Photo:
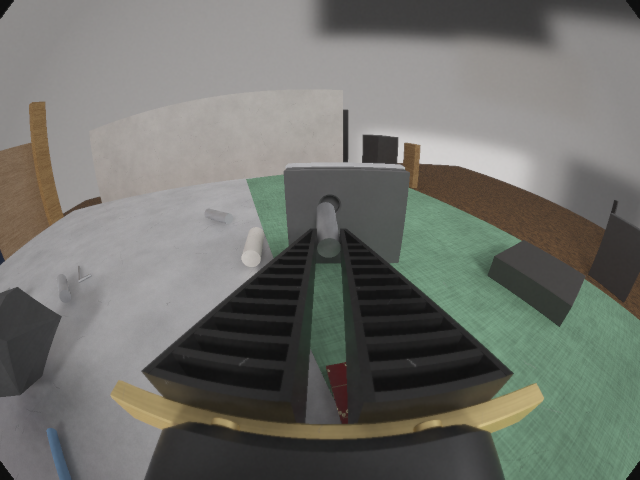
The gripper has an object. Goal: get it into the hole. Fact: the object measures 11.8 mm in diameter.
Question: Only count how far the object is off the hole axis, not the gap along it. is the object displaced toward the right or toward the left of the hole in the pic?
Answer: toward the left
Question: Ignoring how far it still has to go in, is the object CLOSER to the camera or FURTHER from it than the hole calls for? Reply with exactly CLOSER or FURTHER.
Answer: FURTHER
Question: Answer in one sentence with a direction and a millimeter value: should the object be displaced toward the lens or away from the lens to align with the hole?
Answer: It should be displaced 2 mm toward the lens.
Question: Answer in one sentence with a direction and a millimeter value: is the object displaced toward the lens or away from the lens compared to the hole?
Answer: It is displaced 2 mm away from the lens.
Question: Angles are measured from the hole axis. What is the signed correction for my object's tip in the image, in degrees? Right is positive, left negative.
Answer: 3°
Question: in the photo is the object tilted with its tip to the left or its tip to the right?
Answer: left
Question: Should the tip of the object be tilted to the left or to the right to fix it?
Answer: The tip should be tilted to the right.
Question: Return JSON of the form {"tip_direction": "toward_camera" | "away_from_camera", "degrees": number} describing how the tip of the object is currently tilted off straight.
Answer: {"tip_direction": "toward_camera", "degrees": 7}
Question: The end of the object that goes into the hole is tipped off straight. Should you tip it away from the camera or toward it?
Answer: away
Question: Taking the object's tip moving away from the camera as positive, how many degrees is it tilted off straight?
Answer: -7°
